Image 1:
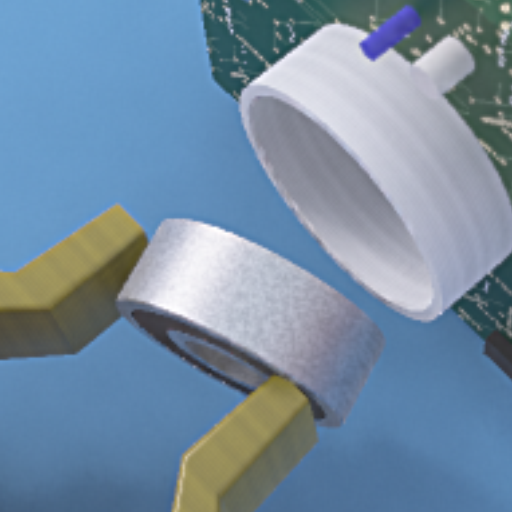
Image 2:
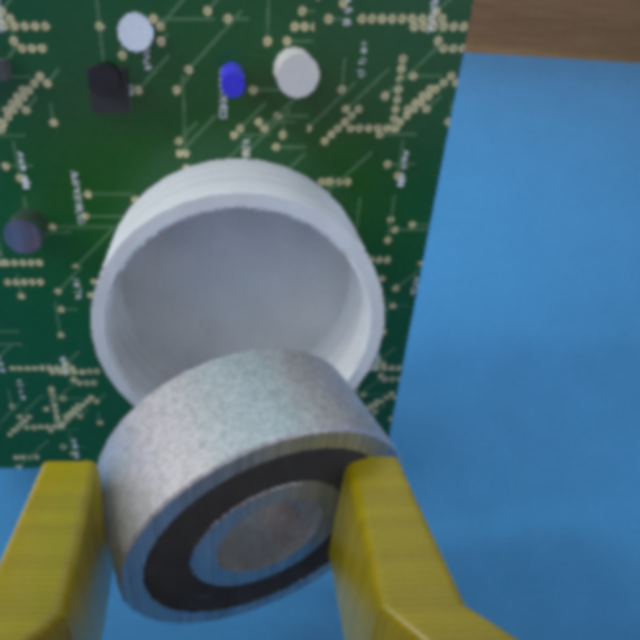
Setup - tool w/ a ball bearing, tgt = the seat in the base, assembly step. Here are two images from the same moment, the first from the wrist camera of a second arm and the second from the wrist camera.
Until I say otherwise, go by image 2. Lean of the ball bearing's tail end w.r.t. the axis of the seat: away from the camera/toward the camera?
Away
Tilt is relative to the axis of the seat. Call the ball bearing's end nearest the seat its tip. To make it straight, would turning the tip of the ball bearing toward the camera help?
No
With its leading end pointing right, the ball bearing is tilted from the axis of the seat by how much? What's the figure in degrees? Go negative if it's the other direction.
-19
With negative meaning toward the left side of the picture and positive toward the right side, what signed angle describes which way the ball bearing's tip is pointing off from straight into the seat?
-19°
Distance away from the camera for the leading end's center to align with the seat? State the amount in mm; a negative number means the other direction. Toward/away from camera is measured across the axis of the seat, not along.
-12.4
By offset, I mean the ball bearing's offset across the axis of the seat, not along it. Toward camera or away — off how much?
12.4 mm away from the camera.
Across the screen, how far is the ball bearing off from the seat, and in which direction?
1.8 mm to the left
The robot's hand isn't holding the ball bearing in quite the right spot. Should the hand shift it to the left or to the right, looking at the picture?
It should shift it to the right.
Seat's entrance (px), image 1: (338, 205)
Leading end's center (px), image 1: (272, 286)
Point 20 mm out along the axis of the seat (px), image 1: (236, 288)
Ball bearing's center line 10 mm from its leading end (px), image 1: (241, 341)
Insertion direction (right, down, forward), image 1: [0.73, -0.61, 0.30]
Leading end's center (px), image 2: (231, 452)
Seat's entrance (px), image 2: (238, 332)
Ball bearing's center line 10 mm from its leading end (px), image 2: (257, 509)
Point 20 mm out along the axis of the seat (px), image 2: (243, 421)
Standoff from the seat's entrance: 12.8 mm
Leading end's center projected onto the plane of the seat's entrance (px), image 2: (229, 395)
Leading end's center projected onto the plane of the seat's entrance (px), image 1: (334, 235)
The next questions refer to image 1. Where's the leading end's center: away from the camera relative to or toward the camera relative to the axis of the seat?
Away
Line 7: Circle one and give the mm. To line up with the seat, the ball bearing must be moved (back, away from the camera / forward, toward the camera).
Forward, toward the camera, 12.1 mm
